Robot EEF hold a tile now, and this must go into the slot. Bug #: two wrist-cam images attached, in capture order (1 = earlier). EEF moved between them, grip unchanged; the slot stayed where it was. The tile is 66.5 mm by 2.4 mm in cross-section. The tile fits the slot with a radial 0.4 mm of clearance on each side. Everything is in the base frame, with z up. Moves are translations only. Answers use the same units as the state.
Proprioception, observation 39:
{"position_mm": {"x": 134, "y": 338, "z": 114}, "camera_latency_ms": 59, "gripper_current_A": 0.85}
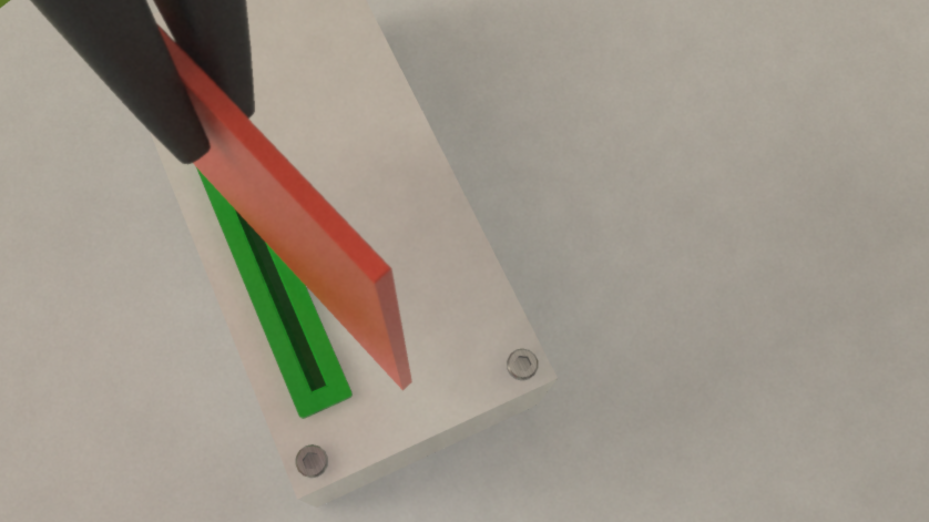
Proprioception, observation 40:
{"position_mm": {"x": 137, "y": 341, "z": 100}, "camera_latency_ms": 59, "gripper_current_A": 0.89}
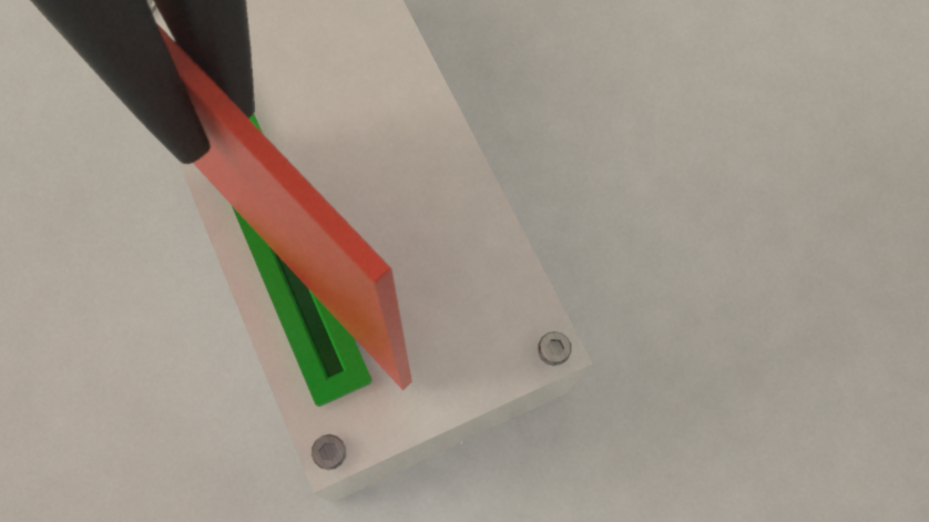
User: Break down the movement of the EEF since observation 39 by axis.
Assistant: {"x": 3, "y": 3, "z": -14}
